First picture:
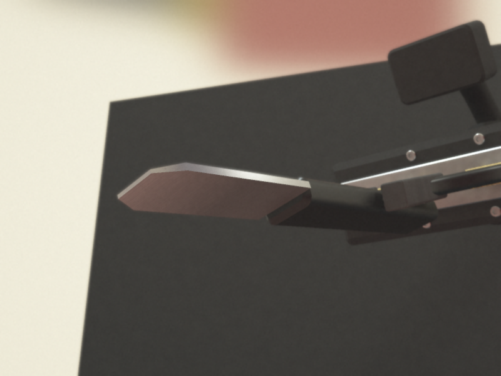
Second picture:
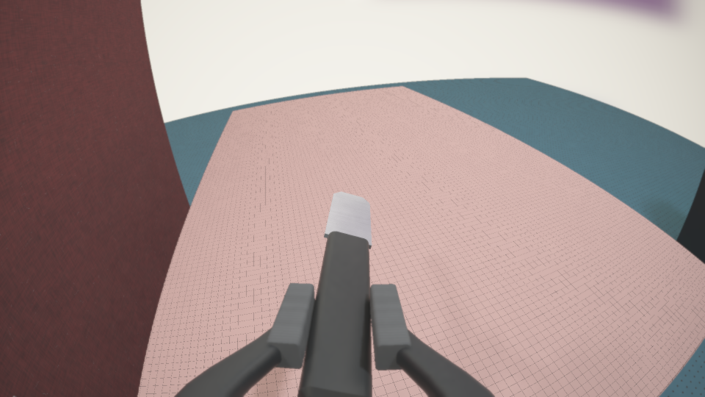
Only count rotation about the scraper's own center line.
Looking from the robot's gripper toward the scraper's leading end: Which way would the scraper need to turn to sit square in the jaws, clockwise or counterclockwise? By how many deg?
counterclockwise, 16°

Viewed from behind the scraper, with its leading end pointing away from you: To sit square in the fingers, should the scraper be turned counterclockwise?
yes

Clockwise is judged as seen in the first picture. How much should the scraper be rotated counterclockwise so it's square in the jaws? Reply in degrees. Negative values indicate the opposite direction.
-16

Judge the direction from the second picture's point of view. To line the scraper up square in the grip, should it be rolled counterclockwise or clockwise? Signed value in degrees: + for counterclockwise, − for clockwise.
+16
